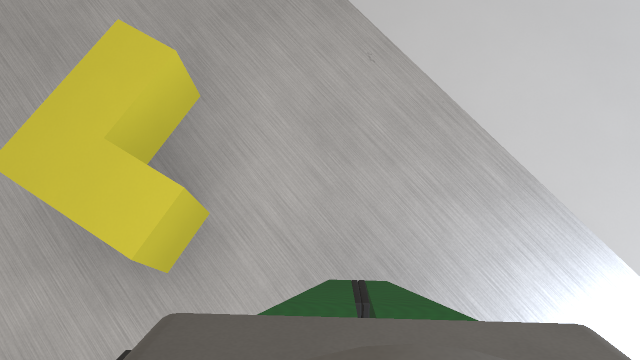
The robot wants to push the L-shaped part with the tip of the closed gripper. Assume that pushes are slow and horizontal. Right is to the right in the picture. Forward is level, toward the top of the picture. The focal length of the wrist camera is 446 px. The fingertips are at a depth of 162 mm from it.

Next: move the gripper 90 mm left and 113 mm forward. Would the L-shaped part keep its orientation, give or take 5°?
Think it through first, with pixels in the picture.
The push goes from [357, 298] to [149, 38].
In the picture, it goes mostly up.
The center of mass is at [117, 152]. Projected to the push's height, it's at [122, 156].
The push's line passes right of the center of mass.
Pushing up, right of the center of mass, turns it counterclockwise.
Answer: No.
